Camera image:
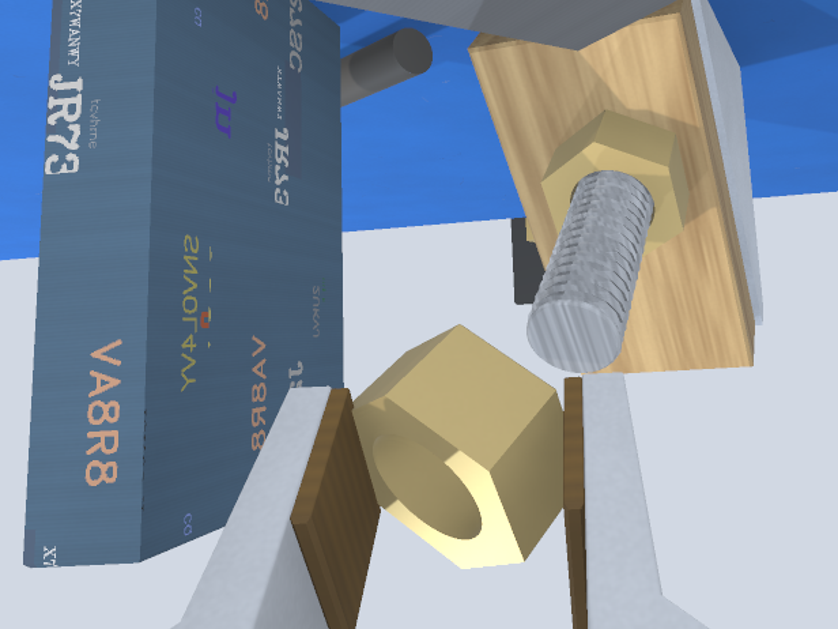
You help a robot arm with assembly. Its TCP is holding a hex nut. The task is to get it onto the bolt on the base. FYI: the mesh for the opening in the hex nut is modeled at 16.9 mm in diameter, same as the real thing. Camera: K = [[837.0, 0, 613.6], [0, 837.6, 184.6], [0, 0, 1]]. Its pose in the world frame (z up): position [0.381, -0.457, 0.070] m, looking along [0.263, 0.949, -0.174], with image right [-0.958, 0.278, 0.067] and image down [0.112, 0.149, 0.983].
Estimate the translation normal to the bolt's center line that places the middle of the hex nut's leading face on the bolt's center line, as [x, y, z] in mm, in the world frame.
[-3.7, 5.7, 6.5]
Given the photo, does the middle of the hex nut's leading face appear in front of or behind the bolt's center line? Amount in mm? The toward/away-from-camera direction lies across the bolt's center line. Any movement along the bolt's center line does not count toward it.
5.7 mm in front
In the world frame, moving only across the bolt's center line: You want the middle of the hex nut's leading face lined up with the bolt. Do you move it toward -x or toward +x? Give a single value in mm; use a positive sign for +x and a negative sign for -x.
-3.7
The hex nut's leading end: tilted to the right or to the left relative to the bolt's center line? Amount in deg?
19° right
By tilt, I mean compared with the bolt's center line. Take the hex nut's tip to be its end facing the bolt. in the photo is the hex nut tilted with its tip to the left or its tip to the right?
right
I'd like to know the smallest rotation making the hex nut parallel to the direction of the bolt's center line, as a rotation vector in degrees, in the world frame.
[-4, -13, -15]
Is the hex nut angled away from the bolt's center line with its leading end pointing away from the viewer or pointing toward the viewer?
Toward
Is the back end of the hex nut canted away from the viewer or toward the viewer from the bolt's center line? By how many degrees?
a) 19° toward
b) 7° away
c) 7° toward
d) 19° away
b
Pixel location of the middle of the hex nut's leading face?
[493, 411]
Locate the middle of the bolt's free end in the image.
[572, 339]
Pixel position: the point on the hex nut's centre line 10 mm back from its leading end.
[445, 466]
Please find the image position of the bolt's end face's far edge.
[561, 369]
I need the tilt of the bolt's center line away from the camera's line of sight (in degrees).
45
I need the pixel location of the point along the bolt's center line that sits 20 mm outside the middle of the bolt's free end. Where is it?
[543, 439]
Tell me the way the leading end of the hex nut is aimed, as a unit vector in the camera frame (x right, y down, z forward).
[0.50, -0.49, 0.71]
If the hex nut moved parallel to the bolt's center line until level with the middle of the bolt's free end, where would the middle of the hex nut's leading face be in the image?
[535, 299]
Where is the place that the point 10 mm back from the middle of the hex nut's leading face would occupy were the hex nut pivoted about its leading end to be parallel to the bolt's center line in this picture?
[470, 473]
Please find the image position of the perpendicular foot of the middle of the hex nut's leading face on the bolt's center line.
[538, 454]
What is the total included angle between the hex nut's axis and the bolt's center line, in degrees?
21
